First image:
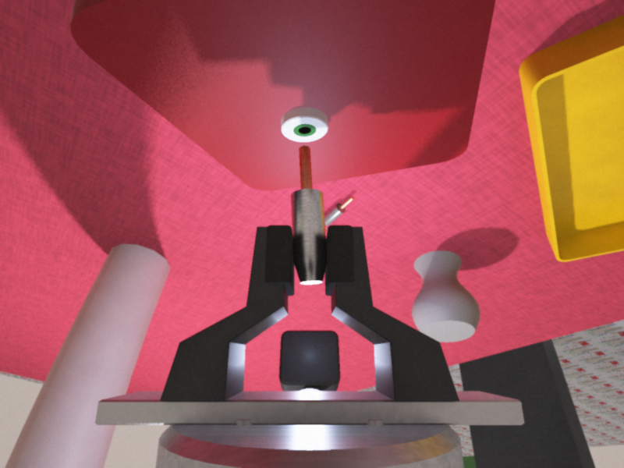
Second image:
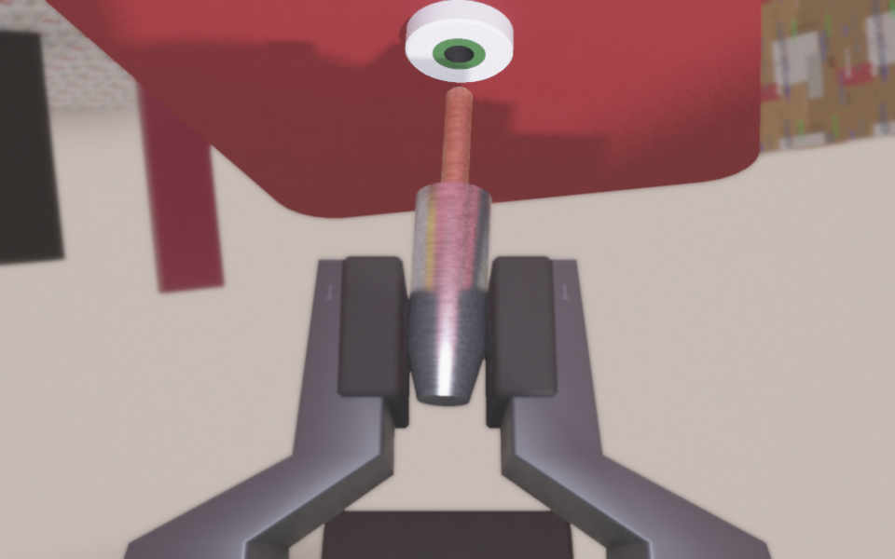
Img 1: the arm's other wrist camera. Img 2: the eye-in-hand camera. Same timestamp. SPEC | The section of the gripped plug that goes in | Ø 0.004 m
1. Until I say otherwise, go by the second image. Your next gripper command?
It's lined up and straight, so push it straight in.
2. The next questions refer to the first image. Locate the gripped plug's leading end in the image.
(304, 147)
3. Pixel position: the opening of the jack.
(304, 130)
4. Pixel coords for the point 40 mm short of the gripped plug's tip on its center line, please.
(310, 258)
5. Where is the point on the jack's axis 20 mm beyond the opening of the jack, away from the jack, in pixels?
(306, 182)
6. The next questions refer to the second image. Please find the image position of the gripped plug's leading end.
(459, 91)
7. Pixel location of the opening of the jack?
(459, 54)
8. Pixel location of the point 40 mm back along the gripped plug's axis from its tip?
(446, 345)
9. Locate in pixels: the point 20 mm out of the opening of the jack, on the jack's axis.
(454, 170)
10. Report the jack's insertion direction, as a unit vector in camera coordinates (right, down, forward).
[0.04, -0.94, 0.34]
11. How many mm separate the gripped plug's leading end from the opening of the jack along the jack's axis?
6.7 mm
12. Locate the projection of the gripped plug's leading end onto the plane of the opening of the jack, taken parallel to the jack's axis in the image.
(461, 54)
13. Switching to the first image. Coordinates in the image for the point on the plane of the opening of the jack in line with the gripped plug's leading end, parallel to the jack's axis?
(303, 130)
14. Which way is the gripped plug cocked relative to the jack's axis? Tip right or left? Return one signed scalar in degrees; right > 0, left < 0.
-1
